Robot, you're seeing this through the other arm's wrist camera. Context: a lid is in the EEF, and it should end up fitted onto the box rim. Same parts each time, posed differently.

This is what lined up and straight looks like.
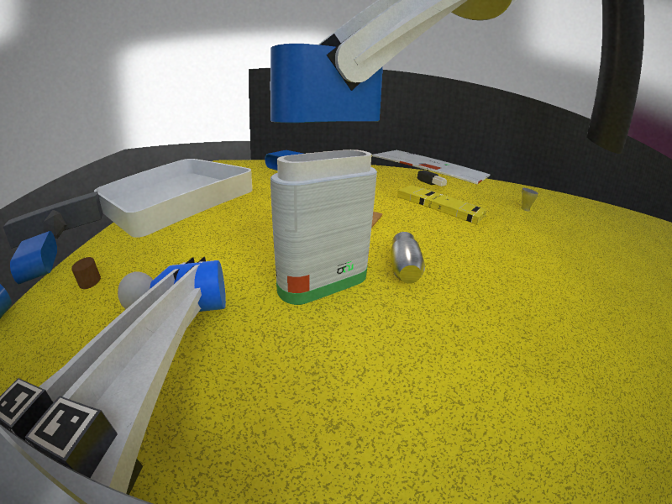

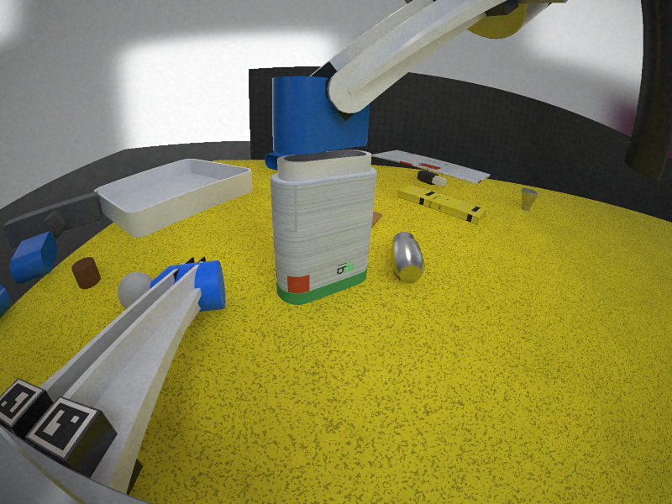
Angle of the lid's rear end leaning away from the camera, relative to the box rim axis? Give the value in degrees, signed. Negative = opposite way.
0
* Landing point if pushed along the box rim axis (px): [323, 153]
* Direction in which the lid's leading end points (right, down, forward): [-0.03, 0.87, 0.49]

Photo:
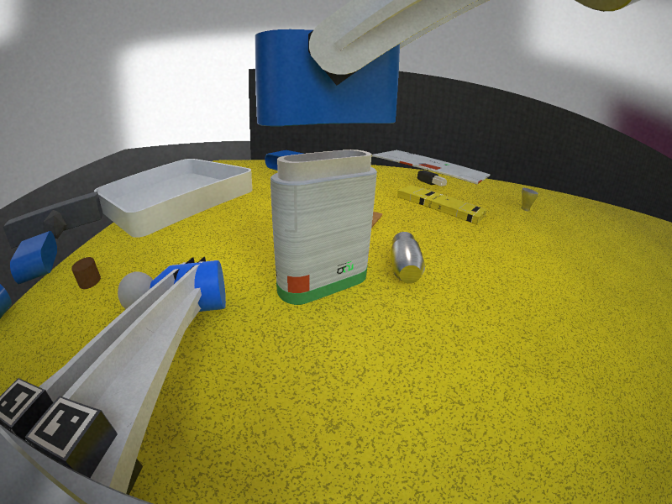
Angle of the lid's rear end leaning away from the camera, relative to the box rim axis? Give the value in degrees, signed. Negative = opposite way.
-2
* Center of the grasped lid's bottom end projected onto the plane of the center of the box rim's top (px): [327, 167]
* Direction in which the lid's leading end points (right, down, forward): [-0.02, 0.85, 0.52]

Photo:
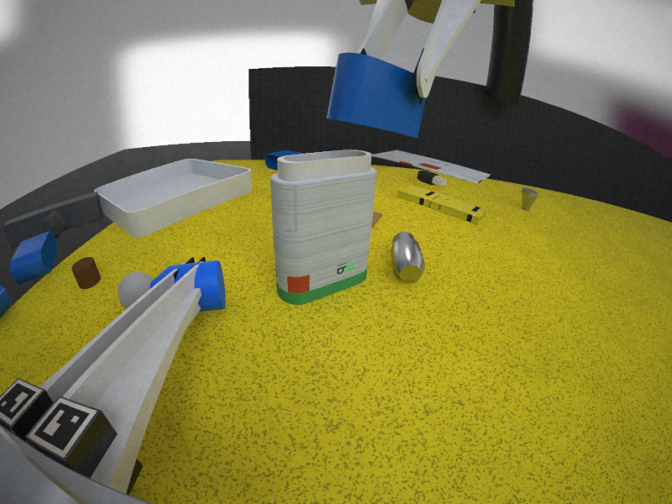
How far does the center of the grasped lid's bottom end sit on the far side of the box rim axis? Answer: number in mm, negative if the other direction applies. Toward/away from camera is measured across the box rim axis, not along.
15.8
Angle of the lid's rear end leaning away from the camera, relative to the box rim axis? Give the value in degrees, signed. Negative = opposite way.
6
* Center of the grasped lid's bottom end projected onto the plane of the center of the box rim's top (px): [373, 151]
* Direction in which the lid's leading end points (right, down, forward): [-0.17, 0.90, 0.41]

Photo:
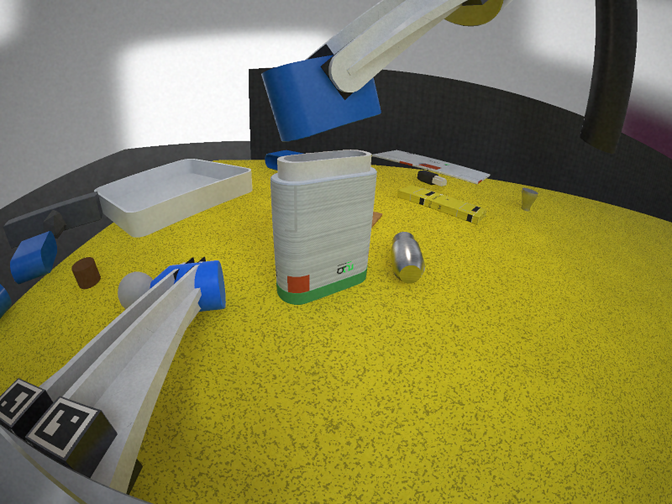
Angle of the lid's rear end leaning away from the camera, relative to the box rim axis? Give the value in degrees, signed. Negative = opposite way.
-1
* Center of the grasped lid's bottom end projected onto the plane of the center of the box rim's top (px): [332, 153]
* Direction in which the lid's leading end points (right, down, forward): [0.24, 0.84, 0.49]

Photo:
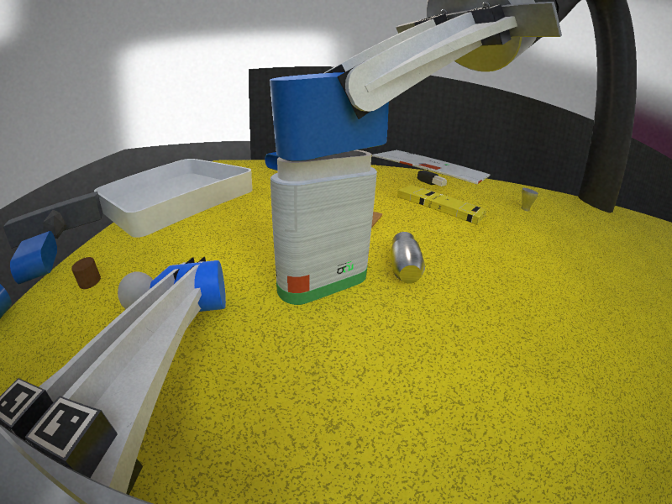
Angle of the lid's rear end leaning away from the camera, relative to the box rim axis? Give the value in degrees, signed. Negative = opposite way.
-8
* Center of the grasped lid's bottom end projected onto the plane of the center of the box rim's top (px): [334, 157]
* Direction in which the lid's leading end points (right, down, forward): [0.02, 0.79, 0.61]

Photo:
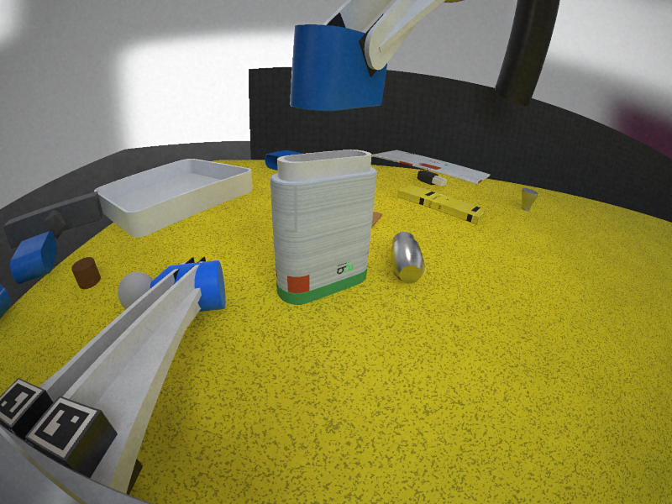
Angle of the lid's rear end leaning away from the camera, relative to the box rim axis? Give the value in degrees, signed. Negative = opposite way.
-7
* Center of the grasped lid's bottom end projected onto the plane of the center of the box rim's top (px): [338, 156]
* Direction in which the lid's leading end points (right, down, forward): [-0.08, 0.80, 0.60]

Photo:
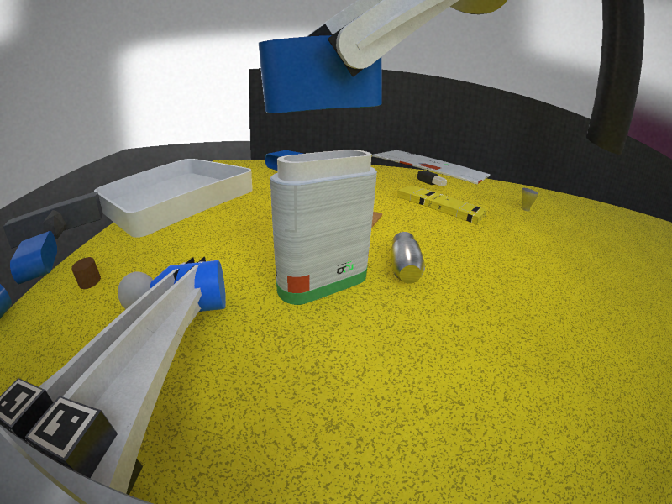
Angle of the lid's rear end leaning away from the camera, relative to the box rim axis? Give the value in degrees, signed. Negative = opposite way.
-8
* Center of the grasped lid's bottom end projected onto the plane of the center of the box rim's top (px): [322, 153]
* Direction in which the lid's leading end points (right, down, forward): [0.05, 0.79, 0.61]
